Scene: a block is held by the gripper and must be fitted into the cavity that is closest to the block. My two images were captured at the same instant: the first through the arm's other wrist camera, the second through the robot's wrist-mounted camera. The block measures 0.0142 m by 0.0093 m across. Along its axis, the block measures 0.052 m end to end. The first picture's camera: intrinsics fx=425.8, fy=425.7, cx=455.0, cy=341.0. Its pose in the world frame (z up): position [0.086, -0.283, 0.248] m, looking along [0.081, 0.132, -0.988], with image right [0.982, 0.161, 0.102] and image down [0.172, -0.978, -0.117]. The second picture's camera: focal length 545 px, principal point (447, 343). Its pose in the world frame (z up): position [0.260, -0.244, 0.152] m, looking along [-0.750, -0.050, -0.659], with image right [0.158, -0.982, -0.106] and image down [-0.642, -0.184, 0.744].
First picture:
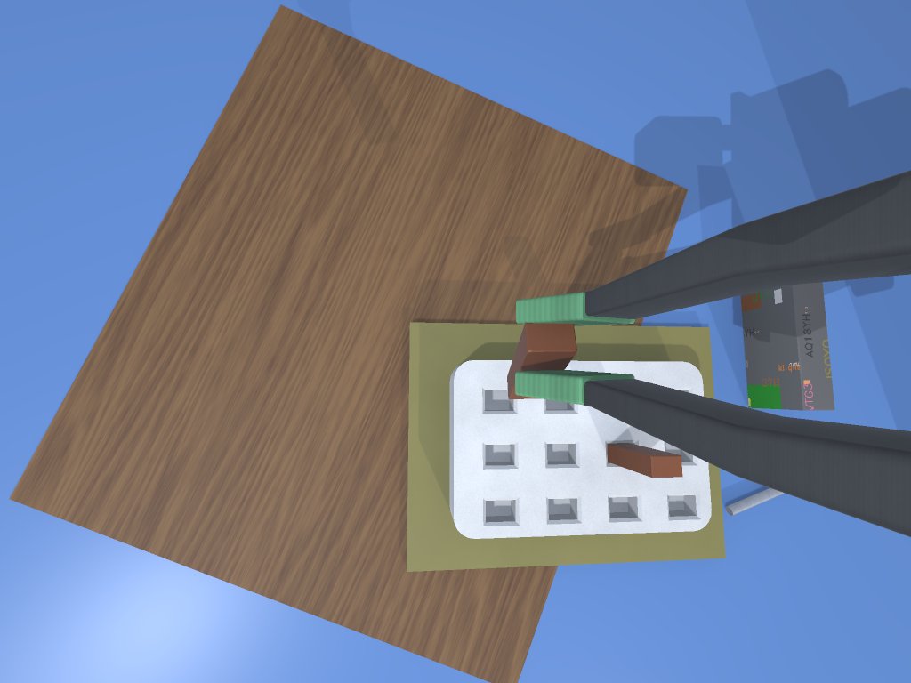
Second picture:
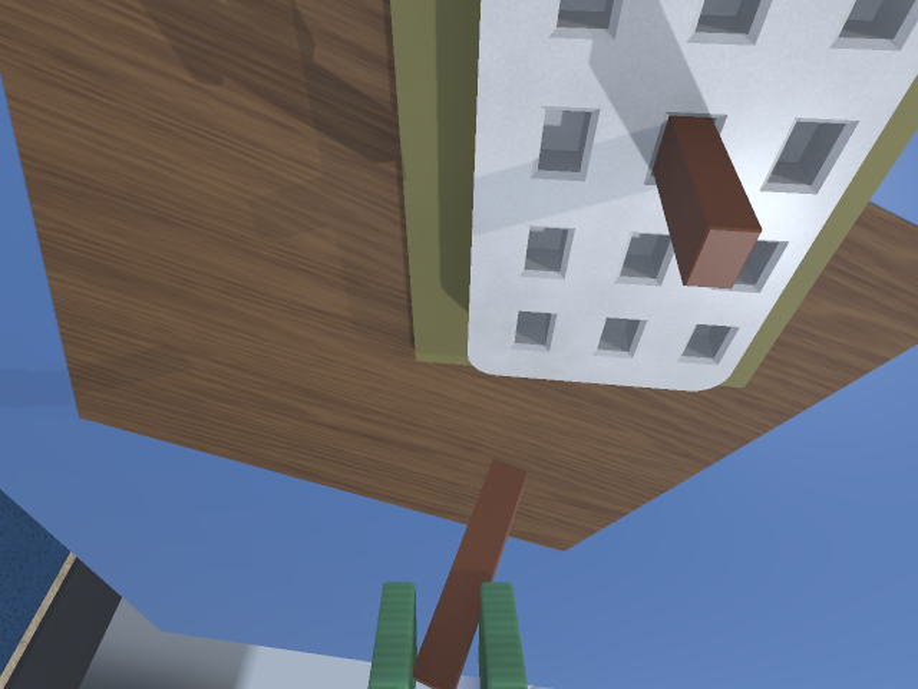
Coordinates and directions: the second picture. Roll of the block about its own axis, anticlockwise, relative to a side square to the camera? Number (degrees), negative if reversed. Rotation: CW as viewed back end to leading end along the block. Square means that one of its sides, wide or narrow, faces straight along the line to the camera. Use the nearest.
4
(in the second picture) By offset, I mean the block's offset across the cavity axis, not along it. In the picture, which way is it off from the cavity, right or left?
left
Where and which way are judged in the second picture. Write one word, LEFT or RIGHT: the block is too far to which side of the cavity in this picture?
LEFT
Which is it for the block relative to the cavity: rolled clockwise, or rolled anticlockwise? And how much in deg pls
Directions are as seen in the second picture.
0 degrees
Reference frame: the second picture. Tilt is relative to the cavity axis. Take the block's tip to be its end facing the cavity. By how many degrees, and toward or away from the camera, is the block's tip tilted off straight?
5 degrees, toward the camera.
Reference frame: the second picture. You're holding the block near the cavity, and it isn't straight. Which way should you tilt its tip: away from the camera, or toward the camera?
away
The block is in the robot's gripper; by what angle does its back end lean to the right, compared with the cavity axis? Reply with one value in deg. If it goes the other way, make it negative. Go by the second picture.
-17
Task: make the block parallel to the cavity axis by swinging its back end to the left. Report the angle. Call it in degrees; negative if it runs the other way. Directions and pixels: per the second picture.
-17
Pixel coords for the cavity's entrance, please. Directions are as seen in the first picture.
(499, 400)
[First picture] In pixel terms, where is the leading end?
(525, 387)
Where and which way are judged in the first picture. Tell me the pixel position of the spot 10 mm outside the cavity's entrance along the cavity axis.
(504, 401)
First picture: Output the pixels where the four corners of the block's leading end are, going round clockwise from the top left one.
(506, 377), (541, 376), (544, 399), (508, 399)
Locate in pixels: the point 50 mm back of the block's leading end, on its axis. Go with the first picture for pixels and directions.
(550, 338)
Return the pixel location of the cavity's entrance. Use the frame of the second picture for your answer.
(532, 332)
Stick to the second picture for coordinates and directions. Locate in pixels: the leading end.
(508, 475)
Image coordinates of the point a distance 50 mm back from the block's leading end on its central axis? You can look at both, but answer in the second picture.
(435, 679)
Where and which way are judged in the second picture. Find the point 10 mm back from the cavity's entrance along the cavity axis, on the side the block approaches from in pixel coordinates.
(532, 355)
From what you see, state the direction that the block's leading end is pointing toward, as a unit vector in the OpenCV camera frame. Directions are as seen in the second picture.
[0.38, -0.76, 0.53]
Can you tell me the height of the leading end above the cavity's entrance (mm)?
52.4 mm
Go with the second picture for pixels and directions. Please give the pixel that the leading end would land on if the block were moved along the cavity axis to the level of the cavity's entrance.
(513, 331)
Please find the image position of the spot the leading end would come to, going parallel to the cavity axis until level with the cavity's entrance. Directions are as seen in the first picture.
(498, 388)
